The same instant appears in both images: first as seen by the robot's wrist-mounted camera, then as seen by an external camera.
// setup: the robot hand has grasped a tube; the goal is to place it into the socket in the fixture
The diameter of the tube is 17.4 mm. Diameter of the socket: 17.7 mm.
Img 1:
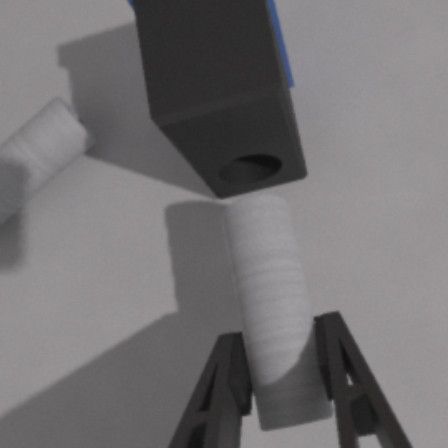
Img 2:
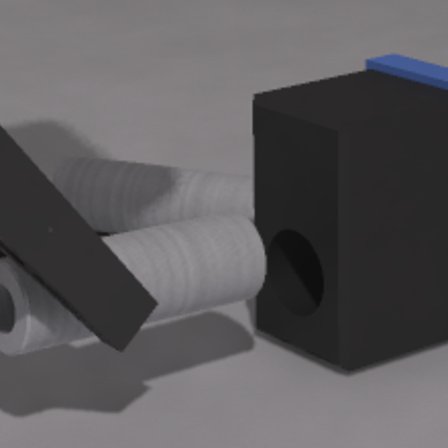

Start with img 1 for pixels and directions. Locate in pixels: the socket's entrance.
[250, 170]
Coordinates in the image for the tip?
[254, 210]
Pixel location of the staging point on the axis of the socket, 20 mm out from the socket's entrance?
[263, 238]
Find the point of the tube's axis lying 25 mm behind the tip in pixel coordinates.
[273, 304]
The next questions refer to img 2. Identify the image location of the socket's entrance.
[295, 272]
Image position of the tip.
[237, 255]
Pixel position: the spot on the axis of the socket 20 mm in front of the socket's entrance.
[214, 295]
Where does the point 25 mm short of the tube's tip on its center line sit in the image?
[132, 279]
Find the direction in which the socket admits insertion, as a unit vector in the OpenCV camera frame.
[0.81, -0.19, 0.55]
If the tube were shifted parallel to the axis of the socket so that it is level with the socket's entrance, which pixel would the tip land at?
[294, 240]
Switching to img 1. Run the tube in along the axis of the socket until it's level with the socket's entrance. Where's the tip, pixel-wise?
[244, 159]
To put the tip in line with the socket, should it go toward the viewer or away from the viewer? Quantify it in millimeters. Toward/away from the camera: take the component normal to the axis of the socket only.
7 mm away
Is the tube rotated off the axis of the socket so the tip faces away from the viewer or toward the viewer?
away
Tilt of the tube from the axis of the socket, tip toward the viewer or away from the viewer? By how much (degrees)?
3 degrees away
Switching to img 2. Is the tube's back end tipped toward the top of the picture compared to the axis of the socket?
yes
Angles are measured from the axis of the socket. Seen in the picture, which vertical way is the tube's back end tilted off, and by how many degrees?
Up, 2°
